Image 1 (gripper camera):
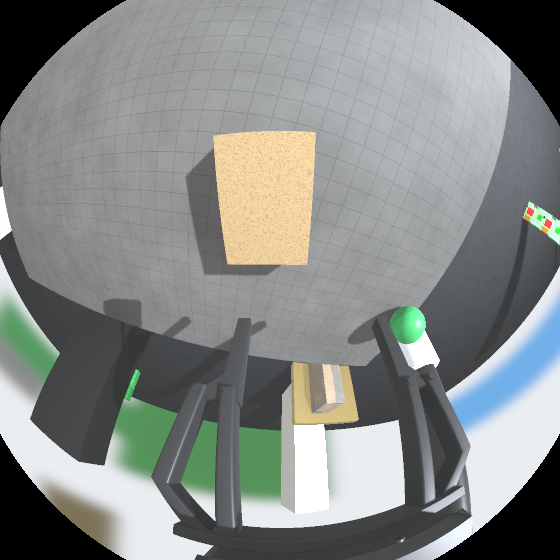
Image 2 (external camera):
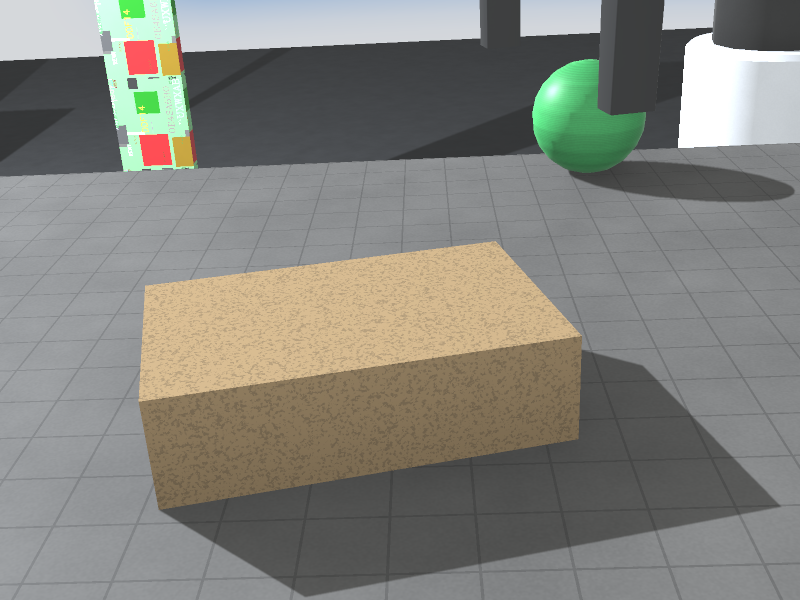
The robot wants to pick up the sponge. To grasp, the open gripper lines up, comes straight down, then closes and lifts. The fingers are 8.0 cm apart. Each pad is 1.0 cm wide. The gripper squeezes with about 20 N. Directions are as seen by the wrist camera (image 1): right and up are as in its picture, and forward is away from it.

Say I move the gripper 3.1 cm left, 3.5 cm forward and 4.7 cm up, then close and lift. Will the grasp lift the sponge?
Yes
